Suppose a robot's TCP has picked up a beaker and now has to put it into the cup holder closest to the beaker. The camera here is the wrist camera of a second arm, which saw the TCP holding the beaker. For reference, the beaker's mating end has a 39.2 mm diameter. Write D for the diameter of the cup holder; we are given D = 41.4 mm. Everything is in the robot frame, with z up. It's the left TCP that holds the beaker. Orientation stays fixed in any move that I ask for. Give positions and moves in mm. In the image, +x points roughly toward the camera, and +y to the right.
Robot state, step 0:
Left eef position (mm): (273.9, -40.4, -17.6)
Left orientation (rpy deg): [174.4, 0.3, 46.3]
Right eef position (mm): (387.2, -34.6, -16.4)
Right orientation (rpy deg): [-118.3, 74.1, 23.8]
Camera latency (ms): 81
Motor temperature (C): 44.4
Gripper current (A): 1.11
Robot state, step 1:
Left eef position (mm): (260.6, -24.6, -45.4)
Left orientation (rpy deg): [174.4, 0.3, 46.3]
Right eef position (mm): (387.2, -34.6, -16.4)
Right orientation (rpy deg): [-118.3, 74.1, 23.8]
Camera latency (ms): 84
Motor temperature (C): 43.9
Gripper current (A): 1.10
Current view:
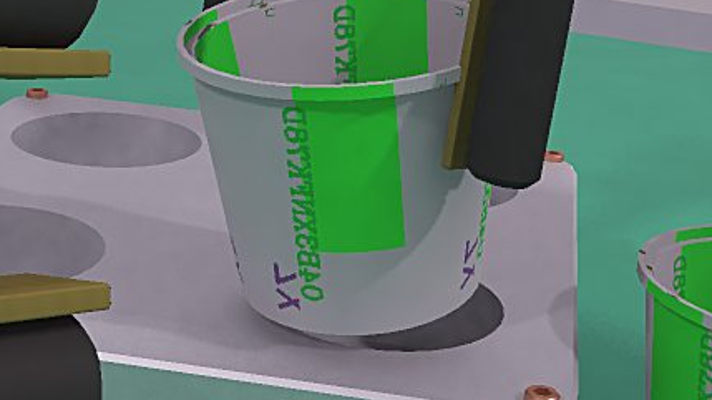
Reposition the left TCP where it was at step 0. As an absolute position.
(273.9, -40.4, -17.6)
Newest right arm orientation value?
[-118.3, 74.1, 23.8]
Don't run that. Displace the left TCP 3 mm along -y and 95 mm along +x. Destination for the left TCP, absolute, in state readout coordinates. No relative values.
(355.6, -27.6, -45.4)
